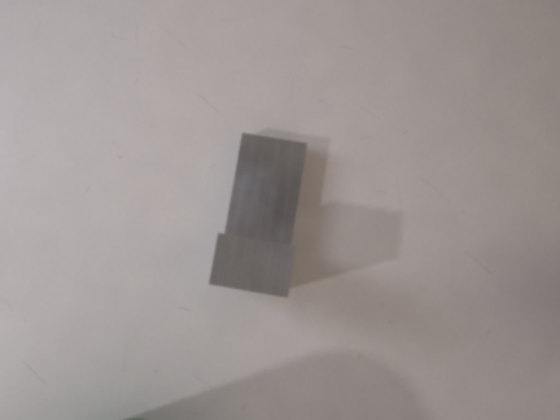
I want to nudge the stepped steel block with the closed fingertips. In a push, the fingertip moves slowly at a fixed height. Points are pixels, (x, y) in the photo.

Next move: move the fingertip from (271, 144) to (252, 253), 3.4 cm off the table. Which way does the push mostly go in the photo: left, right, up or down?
down

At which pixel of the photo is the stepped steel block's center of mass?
(258, 235)

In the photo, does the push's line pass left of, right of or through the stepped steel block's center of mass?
Through it

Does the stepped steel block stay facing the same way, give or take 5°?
Yes.
